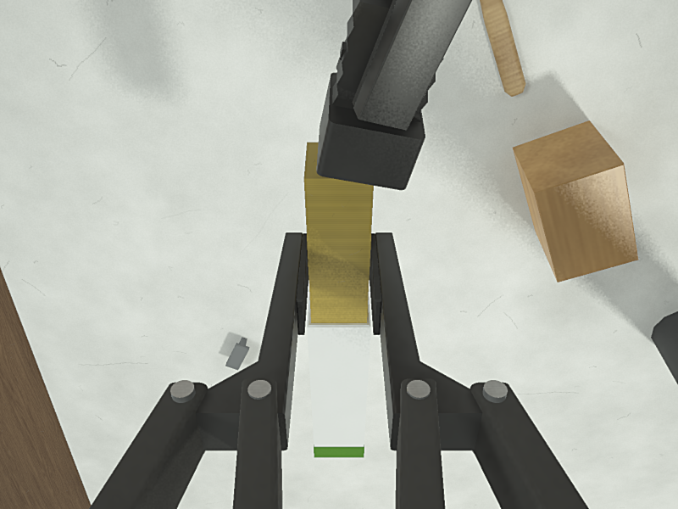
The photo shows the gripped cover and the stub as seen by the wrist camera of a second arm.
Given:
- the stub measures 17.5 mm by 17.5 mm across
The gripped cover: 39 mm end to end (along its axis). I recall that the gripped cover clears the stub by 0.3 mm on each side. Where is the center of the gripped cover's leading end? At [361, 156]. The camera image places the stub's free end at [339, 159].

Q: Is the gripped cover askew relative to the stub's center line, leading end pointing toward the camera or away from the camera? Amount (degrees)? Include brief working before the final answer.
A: If it were straight, the gripped cover would be seen about 58° from end-on
It's seen about 55° from end-on
Its rear end leans 58 - 55 = 3° toward the camera, so its leading end points away from the camera
Answer: away, 3°

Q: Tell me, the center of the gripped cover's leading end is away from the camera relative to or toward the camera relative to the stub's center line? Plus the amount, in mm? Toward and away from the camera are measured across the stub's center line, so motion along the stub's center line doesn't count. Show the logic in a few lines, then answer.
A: Leading end at [361, 156], stub at [339, 159]
Gap along the axis ≈ 3.0 mm
Pushed straight on, it lands at [360, 166]
Its miss has a component of 6.7 px toward the camera
Scale that way ≈ 2.12 px/mm
Offset = 6.7 / 2.12 = 3.2 mm
Answer: toward, 3.2 mm

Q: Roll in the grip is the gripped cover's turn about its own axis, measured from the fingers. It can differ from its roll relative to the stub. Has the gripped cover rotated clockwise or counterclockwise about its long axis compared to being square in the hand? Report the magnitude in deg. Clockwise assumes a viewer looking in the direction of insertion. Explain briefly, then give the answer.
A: Across its leading end, its midline runs from [317, 148] to [403, 164]
Square in the fingers, that would run from [318, 154] to [402, 158]
So it's rolled about 12° clockwise
Answer: clockwise, 12°

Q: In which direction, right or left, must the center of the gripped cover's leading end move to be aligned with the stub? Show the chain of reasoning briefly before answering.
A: Leading end at [361, 156], stub at [339, 159]
Gap along the axis ≈ 3.0 mm
Pushed straight on, it lands at [360, 166]
Its miss has a component of 21.9 px right
Scale that way ≈ 3.87 px/mm
Offset = 21.9 / 3.87 = 5.7 mm
Answer: left

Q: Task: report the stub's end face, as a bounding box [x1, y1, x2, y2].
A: [303, 142, 374, 178]

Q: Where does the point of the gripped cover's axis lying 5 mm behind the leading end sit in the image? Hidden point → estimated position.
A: [365, 140]

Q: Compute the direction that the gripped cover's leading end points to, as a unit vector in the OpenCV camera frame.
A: [-0.21, 0.68, 0.71]

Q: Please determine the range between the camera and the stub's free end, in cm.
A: 14.8 cm

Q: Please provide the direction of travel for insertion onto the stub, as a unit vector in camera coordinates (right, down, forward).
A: [0.00, 0.74, 0.67]

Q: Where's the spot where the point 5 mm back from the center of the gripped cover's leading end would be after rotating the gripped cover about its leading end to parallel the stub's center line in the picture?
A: [361, 139]

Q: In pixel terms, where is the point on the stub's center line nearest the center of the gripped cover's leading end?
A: [339, 149]
